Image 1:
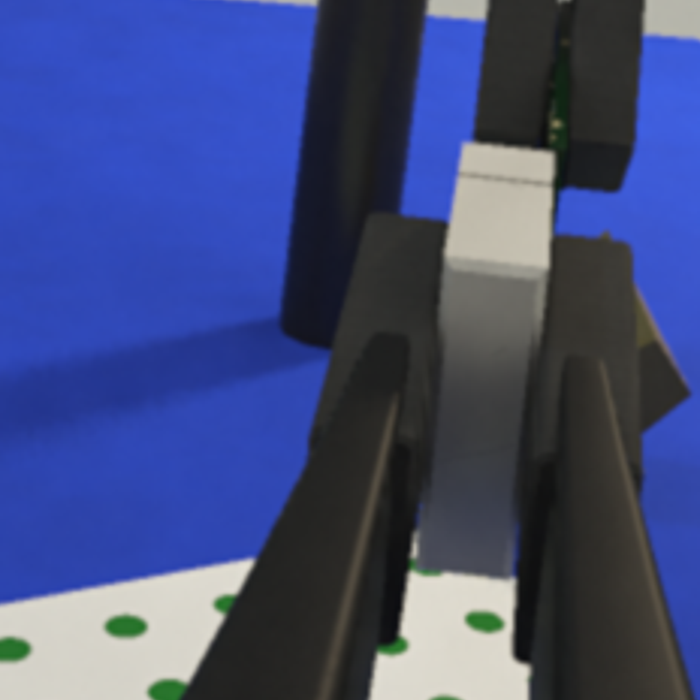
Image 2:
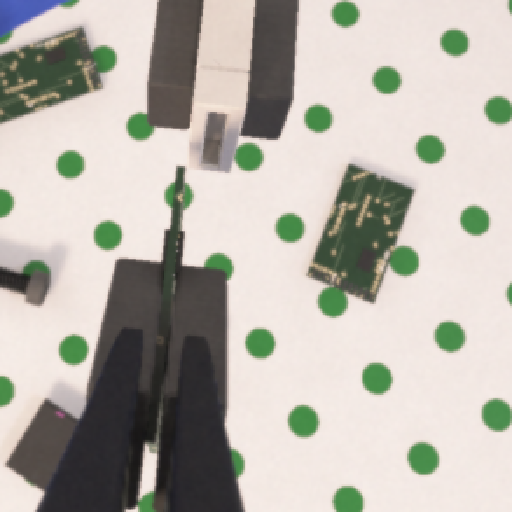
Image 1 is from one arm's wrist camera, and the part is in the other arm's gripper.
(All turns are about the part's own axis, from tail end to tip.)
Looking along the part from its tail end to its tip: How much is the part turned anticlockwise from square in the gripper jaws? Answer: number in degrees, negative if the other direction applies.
1.5

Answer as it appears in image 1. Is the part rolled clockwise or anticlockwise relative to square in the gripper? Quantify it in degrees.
Clockwise, 1.5°
